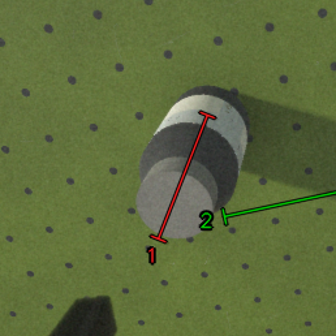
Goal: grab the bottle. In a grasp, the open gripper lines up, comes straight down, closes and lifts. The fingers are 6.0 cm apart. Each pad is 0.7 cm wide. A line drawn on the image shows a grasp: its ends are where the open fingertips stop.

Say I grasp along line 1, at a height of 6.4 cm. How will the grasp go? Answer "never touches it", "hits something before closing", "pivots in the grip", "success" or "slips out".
success
